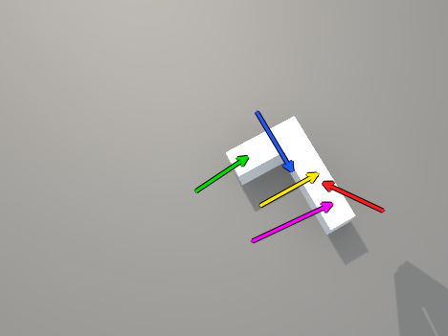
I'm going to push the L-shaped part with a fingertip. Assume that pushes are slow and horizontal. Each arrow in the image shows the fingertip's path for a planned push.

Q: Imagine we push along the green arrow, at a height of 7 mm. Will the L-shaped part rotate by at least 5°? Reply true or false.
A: true

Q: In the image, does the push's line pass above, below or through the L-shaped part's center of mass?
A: Above it

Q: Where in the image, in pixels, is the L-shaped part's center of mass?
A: [294, 170]

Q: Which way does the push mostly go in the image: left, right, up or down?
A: right
